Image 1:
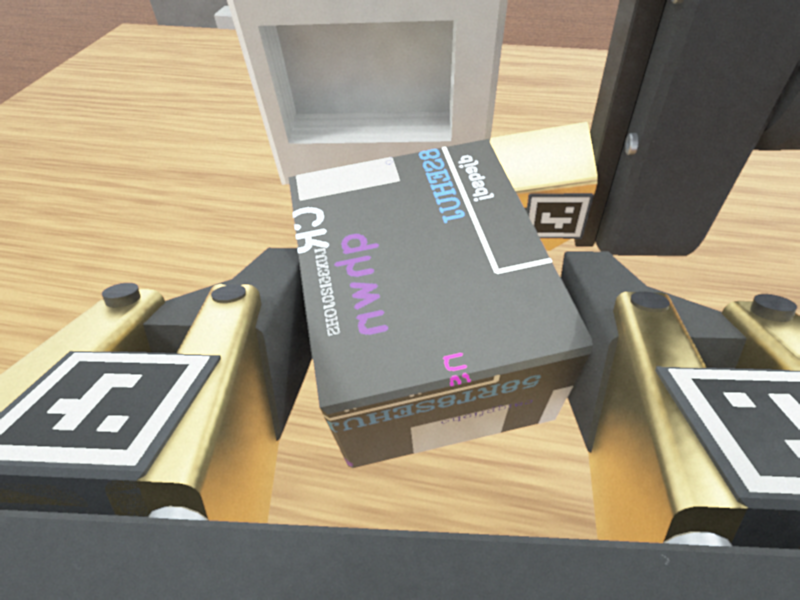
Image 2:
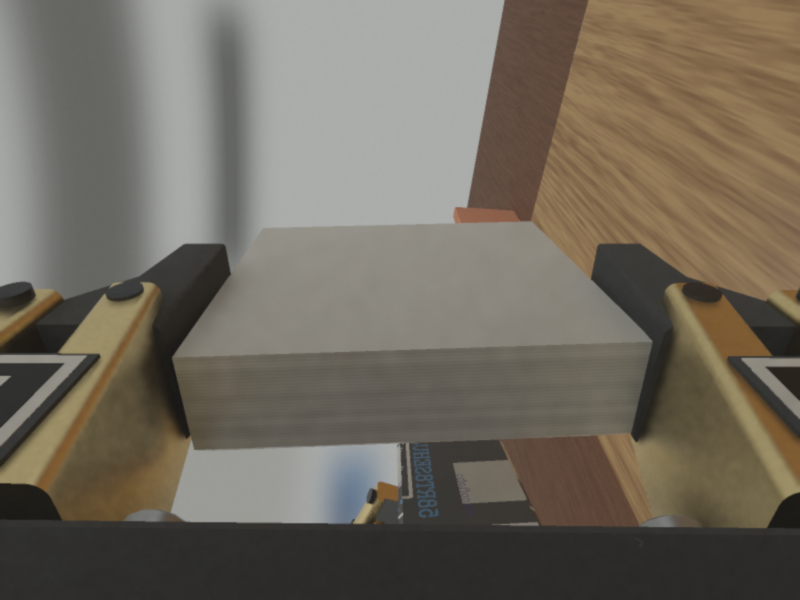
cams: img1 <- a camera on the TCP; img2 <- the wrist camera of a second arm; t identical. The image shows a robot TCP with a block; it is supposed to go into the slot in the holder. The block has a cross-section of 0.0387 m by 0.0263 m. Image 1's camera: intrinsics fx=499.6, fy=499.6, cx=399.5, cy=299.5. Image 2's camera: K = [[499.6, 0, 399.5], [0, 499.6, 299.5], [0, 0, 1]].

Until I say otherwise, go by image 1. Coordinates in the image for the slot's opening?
[363, 88]
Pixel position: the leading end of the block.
[393, 205]
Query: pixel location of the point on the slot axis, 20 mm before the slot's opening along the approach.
[355, 141]
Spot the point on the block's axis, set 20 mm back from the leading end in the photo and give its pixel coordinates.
[415, 278]
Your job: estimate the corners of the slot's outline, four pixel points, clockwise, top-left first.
[257, 25], [456, 20], [451, 141], [288, 143]
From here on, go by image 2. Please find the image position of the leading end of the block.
[459, 480]
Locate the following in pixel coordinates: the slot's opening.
[414, 343]
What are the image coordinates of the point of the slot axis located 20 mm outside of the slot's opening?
[414, 423]
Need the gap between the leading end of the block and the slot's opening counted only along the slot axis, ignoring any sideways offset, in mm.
29 mm
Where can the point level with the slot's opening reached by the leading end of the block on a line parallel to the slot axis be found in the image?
[465, 363]
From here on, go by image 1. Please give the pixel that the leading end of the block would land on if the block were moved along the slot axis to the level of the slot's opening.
[398, 122]
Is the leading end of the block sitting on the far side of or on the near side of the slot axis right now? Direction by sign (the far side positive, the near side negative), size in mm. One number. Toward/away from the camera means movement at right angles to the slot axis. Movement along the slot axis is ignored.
8
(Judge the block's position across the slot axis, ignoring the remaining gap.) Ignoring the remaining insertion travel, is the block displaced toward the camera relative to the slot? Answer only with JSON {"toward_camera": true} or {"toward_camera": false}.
{"toward_camera": false}
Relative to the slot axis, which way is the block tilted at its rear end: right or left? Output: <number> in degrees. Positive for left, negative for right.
-14
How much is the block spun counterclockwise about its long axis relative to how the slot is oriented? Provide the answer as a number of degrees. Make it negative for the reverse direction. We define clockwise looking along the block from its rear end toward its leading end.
1
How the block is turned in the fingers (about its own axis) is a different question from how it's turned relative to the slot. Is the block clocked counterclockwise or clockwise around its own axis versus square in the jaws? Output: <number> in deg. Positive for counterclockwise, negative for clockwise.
1
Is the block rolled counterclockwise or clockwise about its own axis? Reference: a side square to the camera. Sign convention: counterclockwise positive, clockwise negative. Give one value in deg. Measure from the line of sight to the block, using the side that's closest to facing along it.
-8
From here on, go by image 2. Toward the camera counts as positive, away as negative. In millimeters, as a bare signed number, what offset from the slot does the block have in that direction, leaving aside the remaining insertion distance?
7
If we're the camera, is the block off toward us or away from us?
toward us
